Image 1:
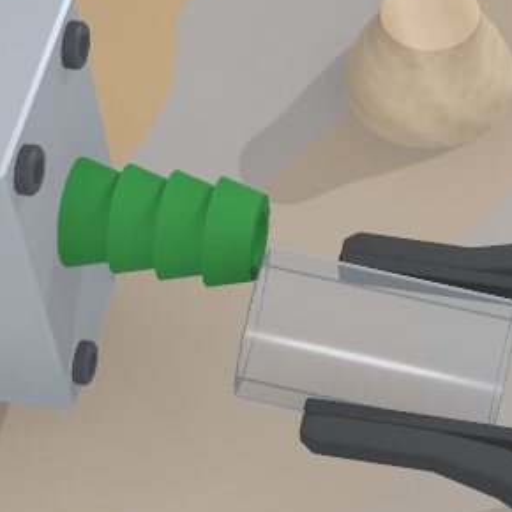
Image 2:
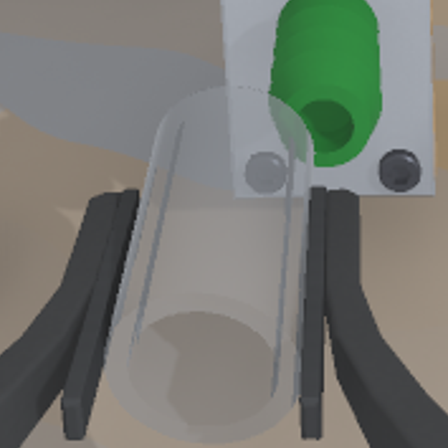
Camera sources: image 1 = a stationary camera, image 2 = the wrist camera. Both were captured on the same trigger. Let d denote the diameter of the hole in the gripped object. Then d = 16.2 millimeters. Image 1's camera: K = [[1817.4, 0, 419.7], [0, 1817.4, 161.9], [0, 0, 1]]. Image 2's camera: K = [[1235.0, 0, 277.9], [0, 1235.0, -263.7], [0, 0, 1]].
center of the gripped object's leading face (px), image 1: (252, 321)
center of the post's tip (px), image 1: (259, 237)
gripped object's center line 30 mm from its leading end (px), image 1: (465, 368)
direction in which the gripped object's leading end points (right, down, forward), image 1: [-0.98, -0.22, 0.01]
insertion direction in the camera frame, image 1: [-0.99, -0.13, 0.10]
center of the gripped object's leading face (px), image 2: (234, 151)
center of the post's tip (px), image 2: (324, 126)
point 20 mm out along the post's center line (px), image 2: (320, 218)
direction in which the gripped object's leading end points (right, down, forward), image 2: [0.06, -0.35, 0.93]
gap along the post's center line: 1.4 mm
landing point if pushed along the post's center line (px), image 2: (235, 145)
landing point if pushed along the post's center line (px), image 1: (242, 319)
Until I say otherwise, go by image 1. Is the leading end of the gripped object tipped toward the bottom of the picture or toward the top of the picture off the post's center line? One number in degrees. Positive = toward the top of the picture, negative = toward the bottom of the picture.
4
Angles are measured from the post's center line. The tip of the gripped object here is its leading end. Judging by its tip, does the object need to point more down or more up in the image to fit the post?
down
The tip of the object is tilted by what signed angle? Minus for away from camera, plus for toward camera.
+5°
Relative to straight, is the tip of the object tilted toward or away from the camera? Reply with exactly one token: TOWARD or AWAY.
TOWARD
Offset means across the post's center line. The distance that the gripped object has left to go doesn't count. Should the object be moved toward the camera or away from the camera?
away from the camera
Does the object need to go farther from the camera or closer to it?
Farther from the camera, by 4.1 mm.
